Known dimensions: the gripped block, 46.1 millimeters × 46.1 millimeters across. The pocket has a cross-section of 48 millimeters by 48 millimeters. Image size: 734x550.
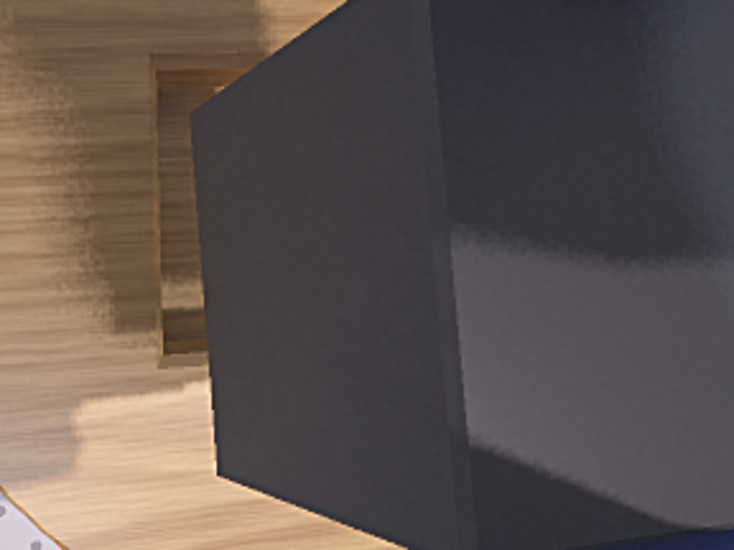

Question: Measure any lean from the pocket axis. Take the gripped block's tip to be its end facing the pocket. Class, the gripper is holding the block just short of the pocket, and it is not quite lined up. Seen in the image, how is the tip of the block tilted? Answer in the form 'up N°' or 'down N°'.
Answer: down 8°

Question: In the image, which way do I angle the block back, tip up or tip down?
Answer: Tip up

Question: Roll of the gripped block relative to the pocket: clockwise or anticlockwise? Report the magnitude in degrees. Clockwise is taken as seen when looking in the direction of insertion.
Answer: 0 degrees

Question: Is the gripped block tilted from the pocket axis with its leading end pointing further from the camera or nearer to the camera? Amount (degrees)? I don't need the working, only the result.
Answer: 3 degrees nearer

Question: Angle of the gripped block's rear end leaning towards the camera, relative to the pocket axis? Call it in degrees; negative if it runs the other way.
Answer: -3

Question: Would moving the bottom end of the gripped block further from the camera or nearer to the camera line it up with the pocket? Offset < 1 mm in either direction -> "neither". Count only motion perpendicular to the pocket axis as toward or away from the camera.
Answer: further

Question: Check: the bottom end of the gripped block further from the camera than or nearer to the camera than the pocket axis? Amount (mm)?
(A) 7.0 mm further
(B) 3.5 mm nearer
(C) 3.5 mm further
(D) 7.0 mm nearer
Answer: D

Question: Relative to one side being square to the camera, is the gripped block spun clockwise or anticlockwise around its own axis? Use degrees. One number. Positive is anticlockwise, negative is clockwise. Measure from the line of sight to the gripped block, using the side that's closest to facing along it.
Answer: -3

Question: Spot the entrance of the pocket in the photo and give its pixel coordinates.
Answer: (298, 208)

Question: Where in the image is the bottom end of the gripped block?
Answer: (358, 284)

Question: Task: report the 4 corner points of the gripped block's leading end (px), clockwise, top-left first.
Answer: (192, 121), (483, 119), (513, 435), (219, 467)

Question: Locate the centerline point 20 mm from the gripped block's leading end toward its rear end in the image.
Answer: (498, 267)

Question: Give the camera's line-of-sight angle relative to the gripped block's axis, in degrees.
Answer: 40

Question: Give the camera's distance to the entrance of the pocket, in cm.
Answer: 12.6 cm

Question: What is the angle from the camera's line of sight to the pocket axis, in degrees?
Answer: 33

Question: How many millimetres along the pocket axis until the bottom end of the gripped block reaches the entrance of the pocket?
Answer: 25.0 mm

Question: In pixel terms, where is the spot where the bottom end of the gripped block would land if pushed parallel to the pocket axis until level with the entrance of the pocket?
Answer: (258, 276)
